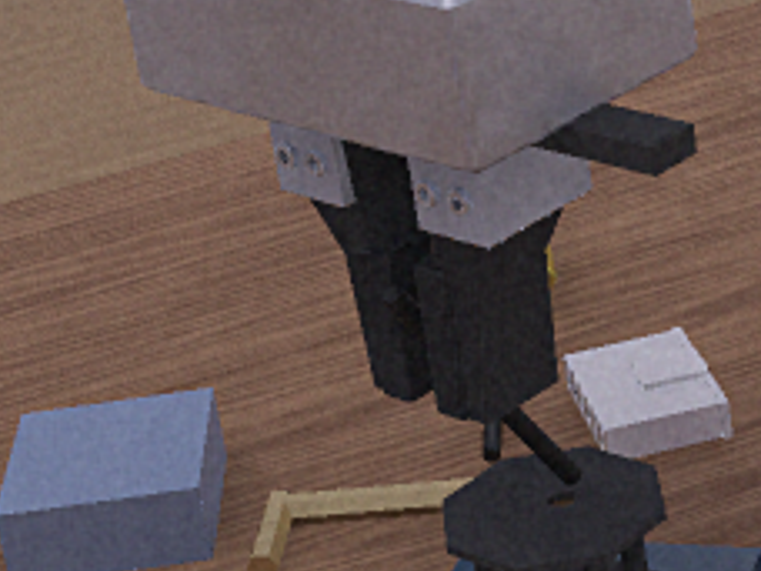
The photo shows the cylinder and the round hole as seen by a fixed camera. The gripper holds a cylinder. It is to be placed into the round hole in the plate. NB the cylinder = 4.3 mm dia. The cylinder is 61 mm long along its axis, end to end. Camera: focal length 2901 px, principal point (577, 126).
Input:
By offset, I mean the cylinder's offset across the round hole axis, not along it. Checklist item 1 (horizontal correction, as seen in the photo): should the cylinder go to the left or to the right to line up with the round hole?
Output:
Left
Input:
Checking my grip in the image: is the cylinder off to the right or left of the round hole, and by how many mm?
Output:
Right, 2.7 mm
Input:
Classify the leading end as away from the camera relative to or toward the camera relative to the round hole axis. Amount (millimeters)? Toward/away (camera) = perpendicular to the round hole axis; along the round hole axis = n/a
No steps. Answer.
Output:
toward, 2.6 mm
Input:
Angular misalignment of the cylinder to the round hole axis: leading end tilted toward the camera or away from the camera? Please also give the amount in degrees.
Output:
away, 17°
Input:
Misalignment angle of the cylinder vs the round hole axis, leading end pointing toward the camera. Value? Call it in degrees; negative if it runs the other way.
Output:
-17
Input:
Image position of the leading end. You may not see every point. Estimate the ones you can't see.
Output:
(574, 477)
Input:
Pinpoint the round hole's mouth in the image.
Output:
(563, 498)
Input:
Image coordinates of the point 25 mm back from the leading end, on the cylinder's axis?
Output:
(501, 404)
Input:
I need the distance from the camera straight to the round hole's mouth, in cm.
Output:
56.4 cm
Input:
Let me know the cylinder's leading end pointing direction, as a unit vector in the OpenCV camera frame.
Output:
[0.54, 0.61, 0.58]
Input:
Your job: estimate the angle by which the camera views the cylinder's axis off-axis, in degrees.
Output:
50°
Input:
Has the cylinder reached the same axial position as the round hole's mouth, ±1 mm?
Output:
no
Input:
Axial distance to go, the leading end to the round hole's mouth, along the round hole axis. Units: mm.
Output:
5.6 mm
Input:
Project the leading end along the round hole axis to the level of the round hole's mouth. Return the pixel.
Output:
(578, 502)
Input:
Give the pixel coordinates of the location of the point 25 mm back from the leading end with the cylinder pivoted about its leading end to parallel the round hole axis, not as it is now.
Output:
(556, 362)
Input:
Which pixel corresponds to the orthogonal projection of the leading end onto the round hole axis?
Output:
(559, 473)
